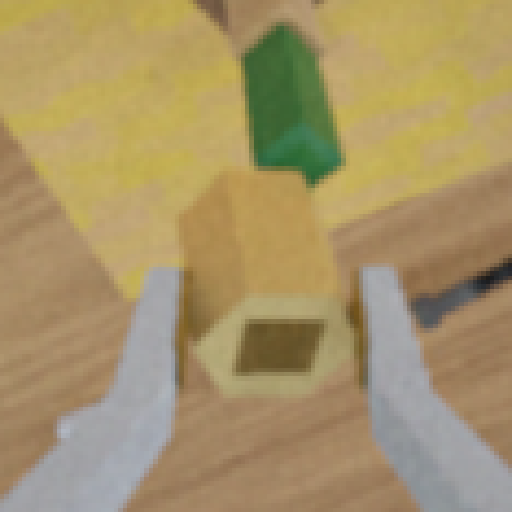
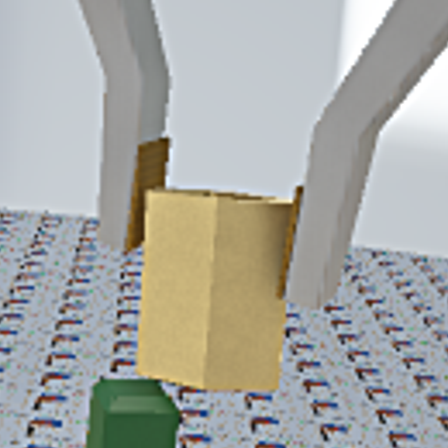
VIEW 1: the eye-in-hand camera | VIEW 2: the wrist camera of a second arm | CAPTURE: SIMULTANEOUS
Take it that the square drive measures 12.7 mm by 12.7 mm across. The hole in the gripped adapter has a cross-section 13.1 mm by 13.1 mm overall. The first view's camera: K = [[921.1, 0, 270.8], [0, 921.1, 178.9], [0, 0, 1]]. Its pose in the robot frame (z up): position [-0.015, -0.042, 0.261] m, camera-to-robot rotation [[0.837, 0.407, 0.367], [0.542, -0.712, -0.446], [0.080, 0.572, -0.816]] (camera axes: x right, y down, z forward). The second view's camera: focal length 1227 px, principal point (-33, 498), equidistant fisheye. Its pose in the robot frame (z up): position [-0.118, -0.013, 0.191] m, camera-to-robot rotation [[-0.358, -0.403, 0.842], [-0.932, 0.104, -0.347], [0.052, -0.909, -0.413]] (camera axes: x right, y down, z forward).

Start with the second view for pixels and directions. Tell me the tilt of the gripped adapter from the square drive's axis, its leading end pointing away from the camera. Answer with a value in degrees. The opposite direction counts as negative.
-6
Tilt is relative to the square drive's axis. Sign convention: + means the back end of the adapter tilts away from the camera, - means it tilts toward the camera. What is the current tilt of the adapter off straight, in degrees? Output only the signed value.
+6
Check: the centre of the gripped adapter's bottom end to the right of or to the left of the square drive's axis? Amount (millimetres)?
11.9 mm right
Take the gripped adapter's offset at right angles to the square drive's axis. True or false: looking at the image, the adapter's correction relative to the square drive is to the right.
False
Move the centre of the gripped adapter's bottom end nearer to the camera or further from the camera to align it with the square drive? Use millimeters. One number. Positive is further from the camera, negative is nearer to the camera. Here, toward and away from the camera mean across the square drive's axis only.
-4.4
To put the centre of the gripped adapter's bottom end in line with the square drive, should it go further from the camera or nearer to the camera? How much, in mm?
4.4 mm nearer
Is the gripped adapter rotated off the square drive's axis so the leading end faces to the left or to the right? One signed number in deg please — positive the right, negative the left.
2
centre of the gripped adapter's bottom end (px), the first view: (251, 219)
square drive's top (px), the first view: (300, 169)
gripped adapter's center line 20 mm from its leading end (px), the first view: (268, 300)
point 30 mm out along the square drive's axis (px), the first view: (320, 280)
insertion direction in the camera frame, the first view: [-0.08, -0.57, 0.82]
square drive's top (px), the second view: (136, 387)
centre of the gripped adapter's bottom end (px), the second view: (209, 374)
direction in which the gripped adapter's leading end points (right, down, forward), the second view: [-0.03, 0.95, 0.31]
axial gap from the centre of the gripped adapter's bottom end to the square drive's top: 2.3 mm
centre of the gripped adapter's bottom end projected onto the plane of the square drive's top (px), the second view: (208, 388)
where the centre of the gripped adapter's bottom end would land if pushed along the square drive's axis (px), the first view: (250, 212)
